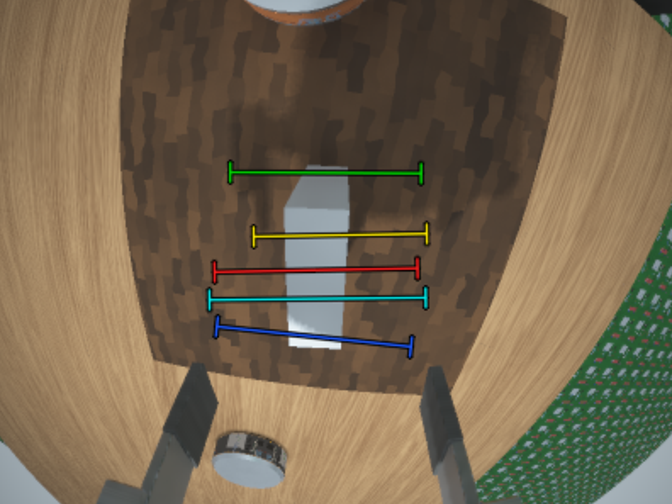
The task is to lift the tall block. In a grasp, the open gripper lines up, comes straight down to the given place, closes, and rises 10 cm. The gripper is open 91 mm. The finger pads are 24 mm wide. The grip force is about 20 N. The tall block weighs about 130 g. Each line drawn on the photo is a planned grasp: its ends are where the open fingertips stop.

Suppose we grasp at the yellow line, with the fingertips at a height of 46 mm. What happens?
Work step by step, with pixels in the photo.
Open fingertips: [253, 236] and [426, 233]
Way in: clear.
The fingers overlap it by 40 mm from their tips.
Width at the pads: 29 mm
Once gripped, the pads press on it head-on.
Weight: about 130 g
Center of mass: [321, 244], 7 mm horizontally from the middle of where it's gripped
The pads can hold that.
Answer: It's held firmly, and lifts cleanly.
